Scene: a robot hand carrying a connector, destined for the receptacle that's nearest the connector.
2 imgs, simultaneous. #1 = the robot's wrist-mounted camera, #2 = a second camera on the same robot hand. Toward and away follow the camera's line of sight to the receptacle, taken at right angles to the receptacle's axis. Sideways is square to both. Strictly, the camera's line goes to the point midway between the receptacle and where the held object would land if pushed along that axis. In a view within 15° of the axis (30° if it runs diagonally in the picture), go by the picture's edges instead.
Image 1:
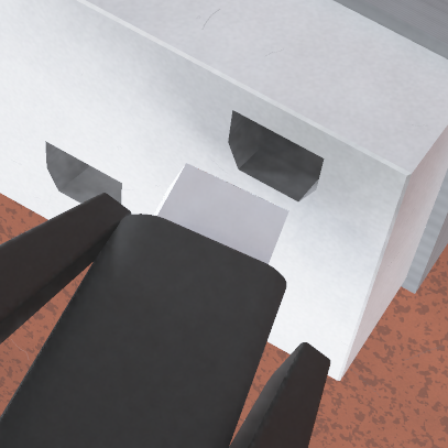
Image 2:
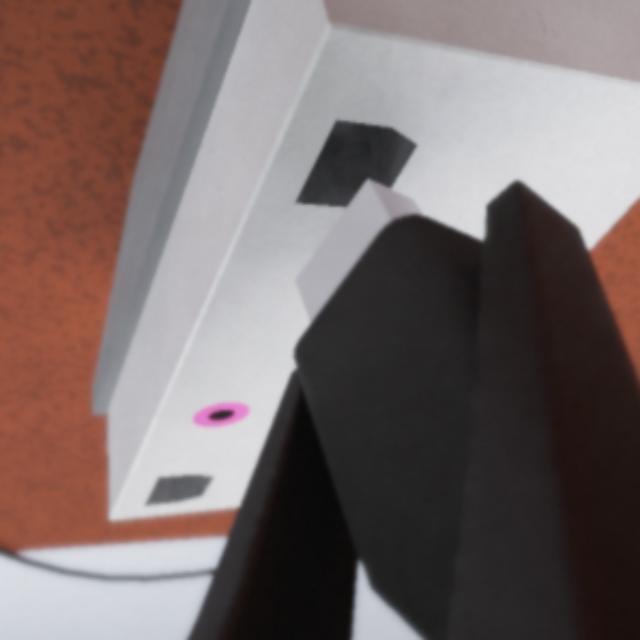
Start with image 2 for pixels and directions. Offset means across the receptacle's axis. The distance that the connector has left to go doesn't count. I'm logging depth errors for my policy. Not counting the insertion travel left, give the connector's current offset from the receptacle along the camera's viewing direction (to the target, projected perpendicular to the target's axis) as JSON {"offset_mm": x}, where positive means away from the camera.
{"offset_mm": -0.7}
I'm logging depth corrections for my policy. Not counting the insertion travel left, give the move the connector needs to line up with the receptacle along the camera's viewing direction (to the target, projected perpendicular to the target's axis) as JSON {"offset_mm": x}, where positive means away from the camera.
{"offset_mm": 0.7}
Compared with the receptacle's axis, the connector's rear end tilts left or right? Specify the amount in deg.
9 degrees right
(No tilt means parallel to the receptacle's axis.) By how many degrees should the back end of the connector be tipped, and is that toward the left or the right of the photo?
9°, toward the left.
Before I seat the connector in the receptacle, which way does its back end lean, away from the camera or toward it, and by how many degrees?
Toward the camera, by 15 degrees.
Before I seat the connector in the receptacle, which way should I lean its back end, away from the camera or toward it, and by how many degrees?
Away from the camera, by 15 degrees.
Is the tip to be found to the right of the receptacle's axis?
No
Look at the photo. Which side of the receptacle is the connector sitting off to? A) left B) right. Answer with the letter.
A
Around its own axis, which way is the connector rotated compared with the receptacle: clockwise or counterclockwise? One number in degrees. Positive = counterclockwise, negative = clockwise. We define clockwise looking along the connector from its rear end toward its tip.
-18
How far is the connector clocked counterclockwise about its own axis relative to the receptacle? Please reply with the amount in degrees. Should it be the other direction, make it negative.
-18
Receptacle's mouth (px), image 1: (273,160)
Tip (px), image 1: (222,207)
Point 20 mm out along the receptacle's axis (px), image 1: (173,262)
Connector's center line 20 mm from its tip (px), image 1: (155,348)
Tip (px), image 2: (368,244)
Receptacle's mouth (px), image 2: (358,168)
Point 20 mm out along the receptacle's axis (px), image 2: (397,315)
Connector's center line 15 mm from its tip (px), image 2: (417,340)
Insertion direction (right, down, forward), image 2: [-0.25, -0.76, 0.60]
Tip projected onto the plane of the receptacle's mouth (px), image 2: (349,167)
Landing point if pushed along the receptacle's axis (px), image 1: (274,155)
